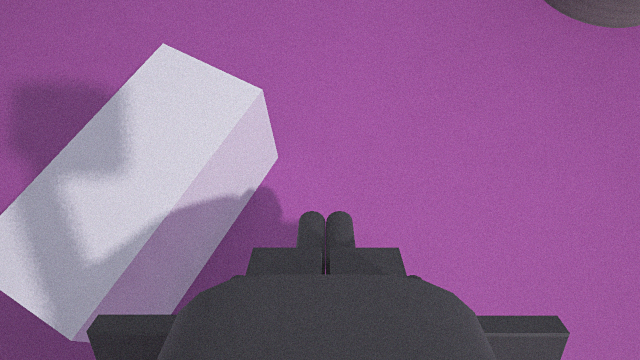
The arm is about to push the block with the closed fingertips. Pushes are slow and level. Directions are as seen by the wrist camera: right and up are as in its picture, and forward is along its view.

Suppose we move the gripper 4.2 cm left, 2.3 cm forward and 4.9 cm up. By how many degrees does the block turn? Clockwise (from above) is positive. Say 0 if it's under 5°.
-21
